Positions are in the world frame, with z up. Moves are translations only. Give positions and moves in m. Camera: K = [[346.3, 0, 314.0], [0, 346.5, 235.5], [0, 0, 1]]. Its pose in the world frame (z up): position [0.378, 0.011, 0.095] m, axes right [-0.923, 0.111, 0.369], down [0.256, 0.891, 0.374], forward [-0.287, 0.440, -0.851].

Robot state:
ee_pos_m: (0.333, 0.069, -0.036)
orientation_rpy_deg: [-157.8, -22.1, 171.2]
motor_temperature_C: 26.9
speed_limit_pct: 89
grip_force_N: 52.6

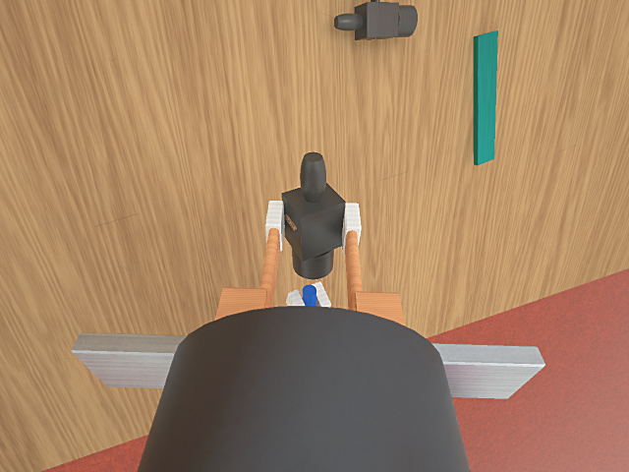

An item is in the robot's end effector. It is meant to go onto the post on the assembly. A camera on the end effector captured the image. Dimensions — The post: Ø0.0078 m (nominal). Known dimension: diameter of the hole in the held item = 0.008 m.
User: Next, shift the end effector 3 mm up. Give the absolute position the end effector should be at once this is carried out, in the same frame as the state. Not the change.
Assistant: (0.333, 0.069, -0.033)
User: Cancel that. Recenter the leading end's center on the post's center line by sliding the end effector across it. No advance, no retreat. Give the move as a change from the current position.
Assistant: (0.001, -0.001, -0.002)
